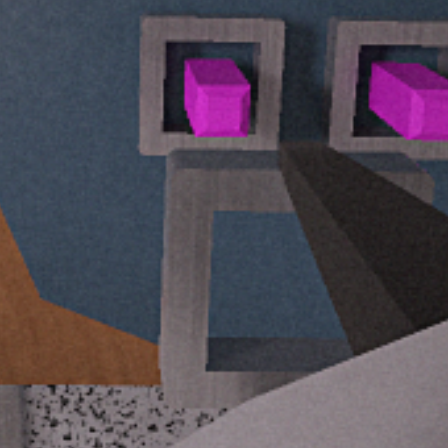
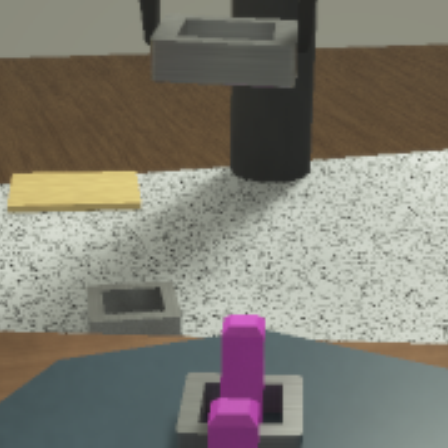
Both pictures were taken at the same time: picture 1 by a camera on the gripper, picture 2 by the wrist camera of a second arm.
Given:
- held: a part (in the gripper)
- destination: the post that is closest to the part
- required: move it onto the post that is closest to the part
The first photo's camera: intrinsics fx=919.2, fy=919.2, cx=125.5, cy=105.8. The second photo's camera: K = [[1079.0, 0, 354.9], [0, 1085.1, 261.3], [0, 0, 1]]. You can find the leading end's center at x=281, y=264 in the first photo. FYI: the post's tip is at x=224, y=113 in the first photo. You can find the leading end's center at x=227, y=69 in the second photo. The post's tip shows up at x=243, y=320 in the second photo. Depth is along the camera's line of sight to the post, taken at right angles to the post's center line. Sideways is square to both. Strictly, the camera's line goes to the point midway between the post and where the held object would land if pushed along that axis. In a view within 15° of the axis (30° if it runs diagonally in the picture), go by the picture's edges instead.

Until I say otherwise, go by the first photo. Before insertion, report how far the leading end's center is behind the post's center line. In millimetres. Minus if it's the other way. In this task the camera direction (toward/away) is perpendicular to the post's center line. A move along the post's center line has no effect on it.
4

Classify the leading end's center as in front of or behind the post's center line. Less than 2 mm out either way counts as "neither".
Behind

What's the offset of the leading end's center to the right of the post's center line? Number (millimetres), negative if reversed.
-2
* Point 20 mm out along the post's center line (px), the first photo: x=237, y=140
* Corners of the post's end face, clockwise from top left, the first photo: x=208, y=97, x=241, y=97, x=240, y=130, x=206, y=129
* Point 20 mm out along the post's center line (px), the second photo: x=245, y=247
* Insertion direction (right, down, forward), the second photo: [-0.06, 0.92, 0.38]
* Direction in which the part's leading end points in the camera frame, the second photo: [-0.06, 0.92, 0.38]
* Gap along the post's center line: 64 mm
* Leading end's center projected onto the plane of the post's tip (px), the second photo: x=224, y=319
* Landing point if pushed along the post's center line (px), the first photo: x=222, y=136
